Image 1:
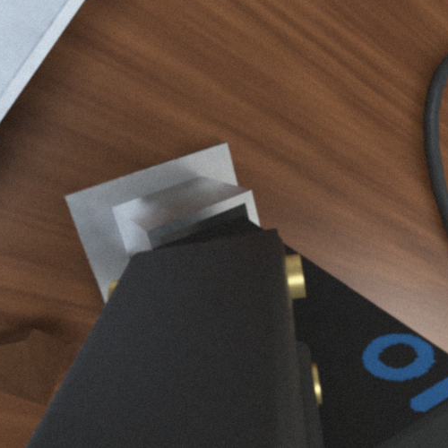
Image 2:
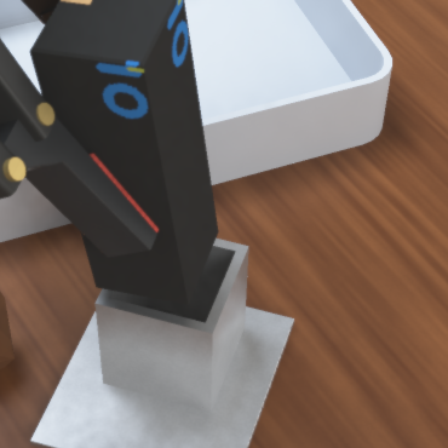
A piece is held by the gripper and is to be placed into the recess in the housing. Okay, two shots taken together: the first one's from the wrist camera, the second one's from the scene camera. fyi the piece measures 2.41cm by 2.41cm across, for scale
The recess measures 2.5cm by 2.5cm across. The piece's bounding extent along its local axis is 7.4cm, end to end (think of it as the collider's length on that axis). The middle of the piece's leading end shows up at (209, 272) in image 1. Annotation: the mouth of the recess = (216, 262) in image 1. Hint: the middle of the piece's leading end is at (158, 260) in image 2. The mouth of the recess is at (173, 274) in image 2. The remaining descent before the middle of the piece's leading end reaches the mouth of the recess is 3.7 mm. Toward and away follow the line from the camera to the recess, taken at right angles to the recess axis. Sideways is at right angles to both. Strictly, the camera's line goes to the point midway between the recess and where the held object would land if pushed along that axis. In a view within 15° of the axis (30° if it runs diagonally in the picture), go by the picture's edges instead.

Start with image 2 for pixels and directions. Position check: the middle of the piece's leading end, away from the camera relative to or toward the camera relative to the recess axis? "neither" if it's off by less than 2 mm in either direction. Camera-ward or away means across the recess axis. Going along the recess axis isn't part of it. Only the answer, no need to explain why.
neither
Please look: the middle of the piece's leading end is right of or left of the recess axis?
left
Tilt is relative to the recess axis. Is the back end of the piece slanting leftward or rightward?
It slants leftward.
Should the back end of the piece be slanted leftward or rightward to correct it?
It should be slanted rightward.
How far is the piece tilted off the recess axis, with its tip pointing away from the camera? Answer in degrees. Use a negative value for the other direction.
1
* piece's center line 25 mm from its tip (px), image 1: (250, 317)
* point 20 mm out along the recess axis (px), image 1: (254, 285)
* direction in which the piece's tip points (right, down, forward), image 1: [-0.44, -0.26, 0.86]
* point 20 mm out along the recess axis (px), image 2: (172, 218)
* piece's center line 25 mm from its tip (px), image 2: (143, 190)
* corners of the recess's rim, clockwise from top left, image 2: (143, 228), (235, 251), (205, 322), (109, 298)
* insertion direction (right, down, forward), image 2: [-0.02, 0.61, 0.79]
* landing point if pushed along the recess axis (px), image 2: (158, 270)
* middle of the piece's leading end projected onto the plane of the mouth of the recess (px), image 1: (203, 268)
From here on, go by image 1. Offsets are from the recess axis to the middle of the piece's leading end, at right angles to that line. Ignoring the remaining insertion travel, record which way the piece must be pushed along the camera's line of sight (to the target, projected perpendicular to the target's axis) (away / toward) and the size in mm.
Away, 2 mm
